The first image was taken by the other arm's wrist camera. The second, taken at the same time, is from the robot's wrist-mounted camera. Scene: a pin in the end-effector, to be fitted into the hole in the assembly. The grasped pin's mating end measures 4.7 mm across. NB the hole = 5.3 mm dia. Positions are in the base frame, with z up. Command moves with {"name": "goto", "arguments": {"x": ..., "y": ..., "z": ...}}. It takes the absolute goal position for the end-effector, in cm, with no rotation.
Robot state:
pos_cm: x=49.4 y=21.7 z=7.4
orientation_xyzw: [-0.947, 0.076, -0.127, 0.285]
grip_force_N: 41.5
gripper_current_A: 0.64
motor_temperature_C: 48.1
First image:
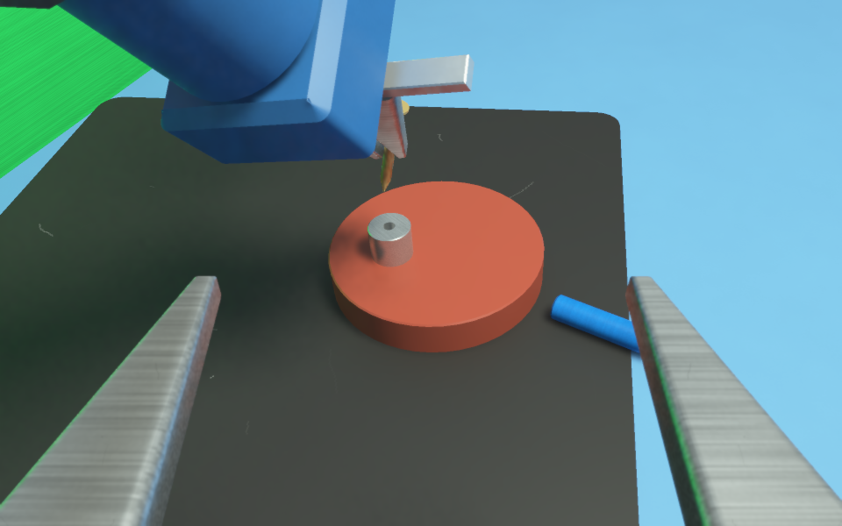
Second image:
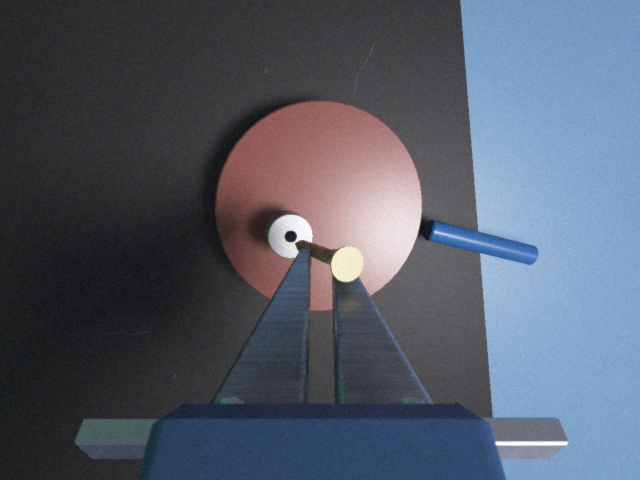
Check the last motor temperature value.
48.1 C
